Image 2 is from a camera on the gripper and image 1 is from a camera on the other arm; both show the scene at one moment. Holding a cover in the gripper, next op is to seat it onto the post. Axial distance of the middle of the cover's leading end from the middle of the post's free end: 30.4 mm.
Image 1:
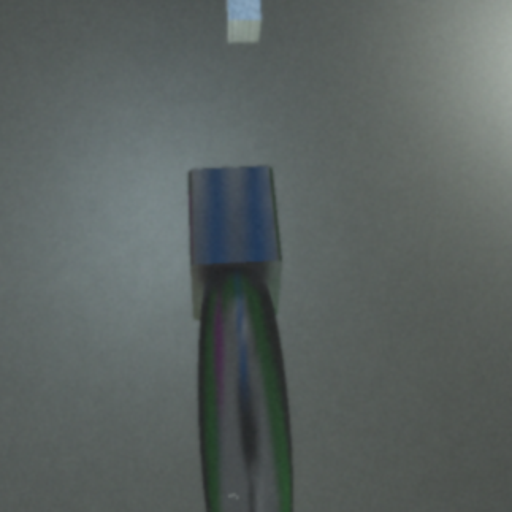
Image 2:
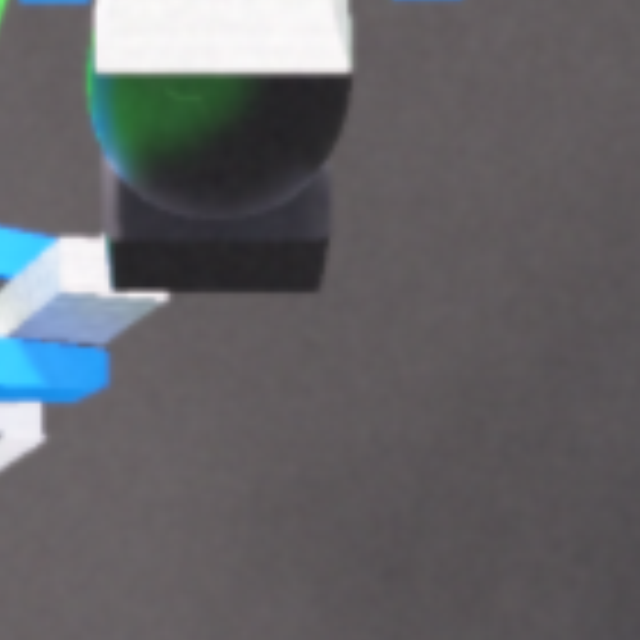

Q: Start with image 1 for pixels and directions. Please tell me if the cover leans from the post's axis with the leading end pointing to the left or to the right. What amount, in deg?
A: 2 degrees left

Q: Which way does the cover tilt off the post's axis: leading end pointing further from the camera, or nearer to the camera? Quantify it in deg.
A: 20 degrees further

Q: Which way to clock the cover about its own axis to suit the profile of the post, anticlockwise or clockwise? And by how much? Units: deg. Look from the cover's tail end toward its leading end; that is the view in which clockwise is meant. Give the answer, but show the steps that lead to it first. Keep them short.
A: Across its leading end, its midline runs from (189, 199) to (270, 196)
Matched to the post, that would run from (189, 199) to (270, 195)
So it's rolled about 1° clockwise
Answer: 1 degree anticlockwise

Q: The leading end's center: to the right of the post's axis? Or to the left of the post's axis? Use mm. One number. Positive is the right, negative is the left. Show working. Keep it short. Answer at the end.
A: Leading end at (229, 197), post at (244, 31)
Gap along the axis ≈ 30.4 mm
Pushed straight on, it lands at (226, 30)
Its miss has a component of 18.1 px to the left
Scale that way ≈ 5.4 px/mm
Offset = 18.1 / 5.4 = 3.4 mm
Answer: -3.4
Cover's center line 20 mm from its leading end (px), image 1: (237, 312)
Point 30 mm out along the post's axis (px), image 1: (249, 195)
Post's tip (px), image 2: (114, 268)
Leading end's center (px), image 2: (214, 221)
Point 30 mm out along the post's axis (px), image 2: (216, 188)
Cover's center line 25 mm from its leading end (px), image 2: (217, 129)
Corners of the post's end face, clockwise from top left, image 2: (62, 236), (166, 245), (166, 299), (61, 290)
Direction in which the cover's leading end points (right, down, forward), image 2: [-0.02, 0.35, 0.93]
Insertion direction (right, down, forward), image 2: [-0.36, 0.31, 0.88]
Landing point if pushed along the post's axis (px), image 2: (110, 299)
